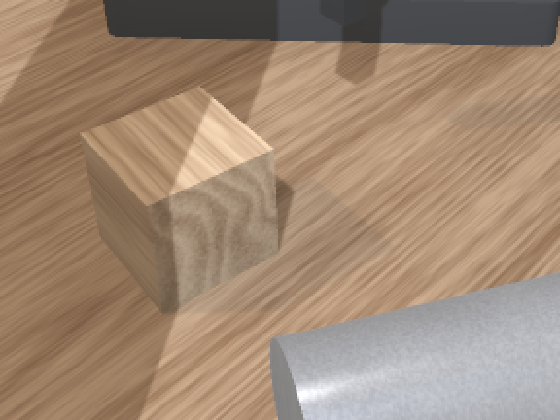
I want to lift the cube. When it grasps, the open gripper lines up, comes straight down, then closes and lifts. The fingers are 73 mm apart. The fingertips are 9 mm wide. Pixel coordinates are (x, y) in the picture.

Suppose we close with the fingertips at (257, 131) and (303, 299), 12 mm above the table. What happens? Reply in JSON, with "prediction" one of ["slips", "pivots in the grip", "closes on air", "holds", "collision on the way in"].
{"prediction": "slips"}
